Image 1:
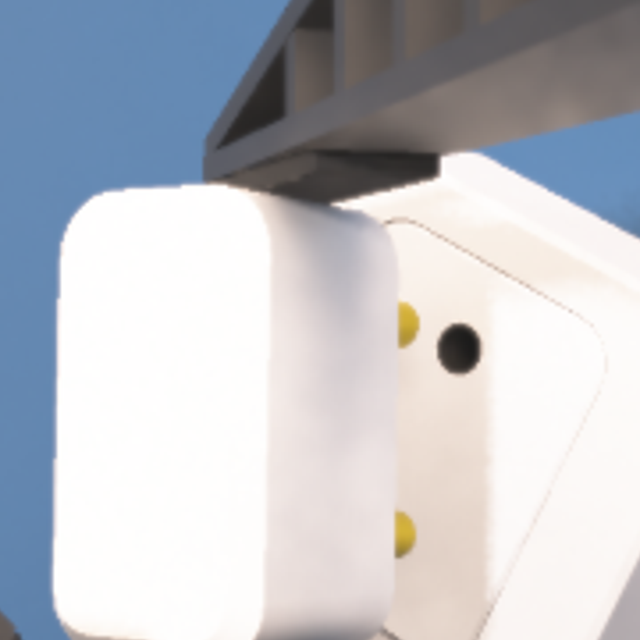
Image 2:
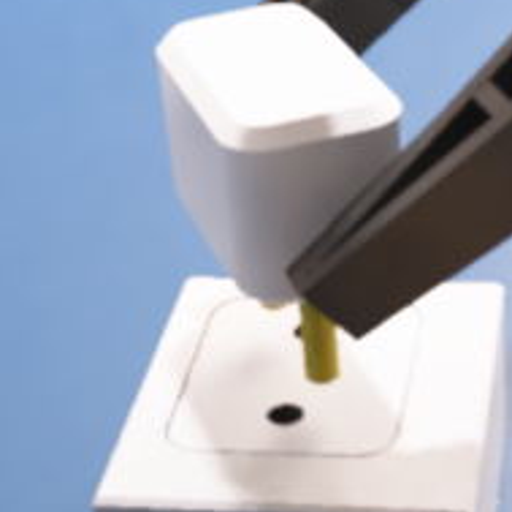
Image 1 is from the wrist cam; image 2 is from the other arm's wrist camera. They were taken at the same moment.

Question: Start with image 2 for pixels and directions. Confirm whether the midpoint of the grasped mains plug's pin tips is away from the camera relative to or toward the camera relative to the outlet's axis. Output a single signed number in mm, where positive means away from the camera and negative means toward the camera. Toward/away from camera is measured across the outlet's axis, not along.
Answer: 1

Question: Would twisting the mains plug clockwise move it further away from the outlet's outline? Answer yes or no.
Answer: No

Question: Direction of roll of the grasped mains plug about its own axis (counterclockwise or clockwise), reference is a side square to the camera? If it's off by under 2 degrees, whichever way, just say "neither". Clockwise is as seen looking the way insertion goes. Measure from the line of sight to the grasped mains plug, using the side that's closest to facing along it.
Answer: Counterclockwise
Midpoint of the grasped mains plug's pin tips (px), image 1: (400, 429)
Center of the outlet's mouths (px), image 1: (416, 439)
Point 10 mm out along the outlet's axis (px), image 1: (358, 440)
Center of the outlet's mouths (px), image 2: (298, 371)
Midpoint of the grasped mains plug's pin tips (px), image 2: (298, 339)
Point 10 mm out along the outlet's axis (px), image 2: (292, 303)
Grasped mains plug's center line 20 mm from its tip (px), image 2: (284, 197)
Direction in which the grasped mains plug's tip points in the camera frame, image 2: [0.09, 0.85, 0.52]
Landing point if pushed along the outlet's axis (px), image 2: (300, 366)
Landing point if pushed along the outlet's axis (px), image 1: (422, 429)

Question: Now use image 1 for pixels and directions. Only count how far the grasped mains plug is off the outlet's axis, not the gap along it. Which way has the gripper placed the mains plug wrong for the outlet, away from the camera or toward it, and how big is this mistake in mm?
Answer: Toward the camera, 1 mm.

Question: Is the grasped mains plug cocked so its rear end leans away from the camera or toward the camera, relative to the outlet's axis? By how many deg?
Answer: 0 degrees
